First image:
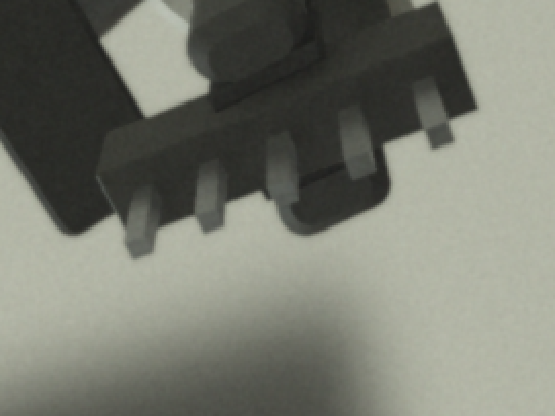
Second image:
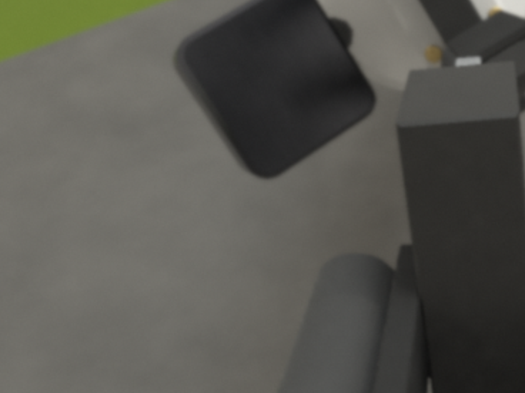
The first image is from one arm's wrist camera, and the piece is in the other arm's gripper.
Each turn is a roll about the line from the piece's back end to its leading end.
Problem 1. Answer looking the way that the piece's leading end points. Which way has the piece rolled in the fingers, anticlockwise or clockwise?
Anticlockwise
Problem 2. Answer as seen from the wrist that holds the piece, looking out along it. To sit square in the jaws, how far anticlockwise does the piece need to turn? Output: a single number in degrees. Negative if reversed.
-5
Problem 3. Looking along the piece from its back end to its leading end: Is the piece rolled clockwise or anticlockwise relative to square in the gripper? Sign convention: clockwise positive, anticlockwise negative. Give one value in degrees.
-5
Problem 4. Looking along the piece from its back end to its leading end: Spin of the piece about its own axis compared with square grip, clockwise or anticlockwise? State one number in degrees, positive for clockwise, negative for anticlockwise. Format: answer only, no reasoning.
-5
